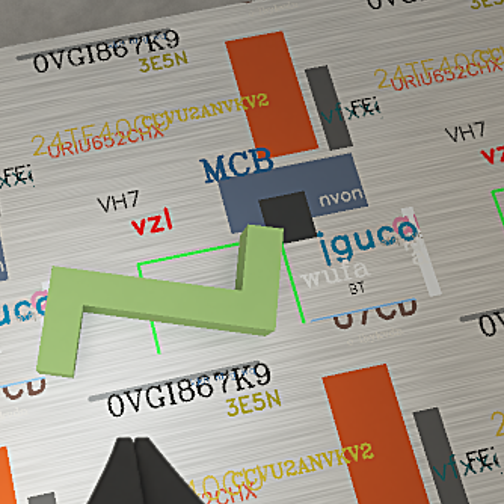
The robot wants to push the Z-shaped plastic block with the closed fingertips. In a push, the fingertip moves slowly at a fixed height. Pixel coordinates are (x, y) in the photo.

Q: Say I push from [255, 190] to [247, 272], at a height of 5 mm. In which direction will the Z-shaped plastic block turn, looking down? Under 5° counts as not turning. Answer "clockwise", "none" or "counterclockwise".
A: clockwise
